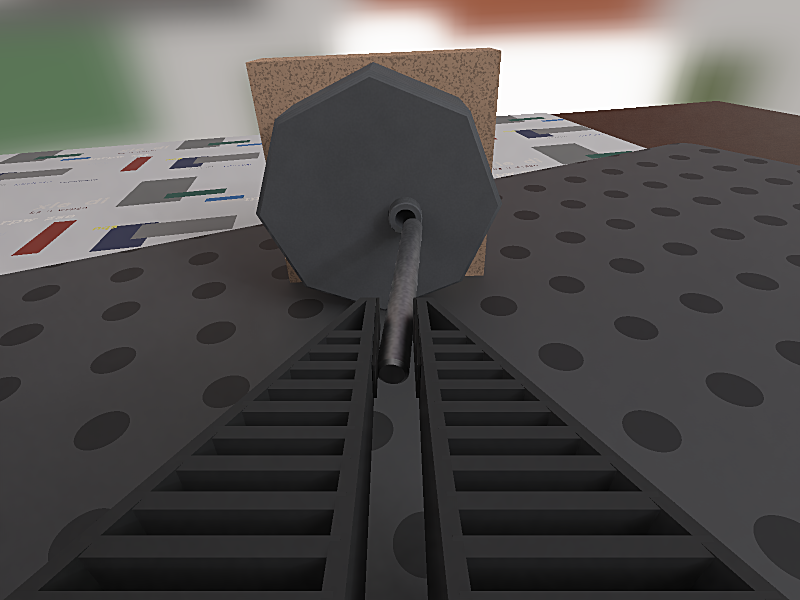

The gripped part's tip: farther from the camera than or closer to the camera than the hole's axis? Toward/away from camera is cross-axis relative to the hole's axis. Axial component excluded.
Farther

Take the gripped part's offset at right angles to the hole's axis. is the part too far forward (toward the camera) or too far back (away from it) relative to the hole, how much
too far back, 0.7 mm

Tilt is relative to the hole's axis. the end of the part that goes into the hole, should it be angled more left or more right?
left

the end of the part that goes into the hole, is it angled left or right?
right

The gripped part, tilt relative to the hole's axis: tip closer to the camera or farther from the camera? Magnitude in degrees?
Farther, 1 deg

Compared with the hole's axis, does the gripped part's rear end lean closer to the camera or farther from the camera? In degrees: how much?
Closer, 1 deg

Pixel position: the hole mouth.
(405, 219)

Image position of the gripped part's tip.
(412, 226)

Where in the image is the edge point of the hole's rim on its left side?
(395, 220)

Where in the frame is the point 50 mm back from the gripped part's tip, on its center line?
(401, 305)

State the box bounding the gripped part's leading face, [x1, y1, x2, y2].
[405, 219, 420, 233]

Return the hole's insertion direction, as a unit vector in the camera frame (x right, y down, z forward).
[0.00, -0.54, 0.84]

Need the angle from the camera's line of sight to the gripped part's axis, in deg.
23 deg

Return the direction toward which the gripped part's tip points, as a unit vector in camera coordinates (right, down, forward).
[0.09, -0.53, 0.84]

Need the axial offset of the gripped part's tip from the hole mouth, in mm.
5.6 mm

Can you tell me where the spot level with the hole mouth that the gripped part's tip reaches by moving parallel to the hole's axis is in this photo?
(412, 220)

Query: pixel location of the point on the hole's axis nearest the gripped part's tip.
(405, 225)
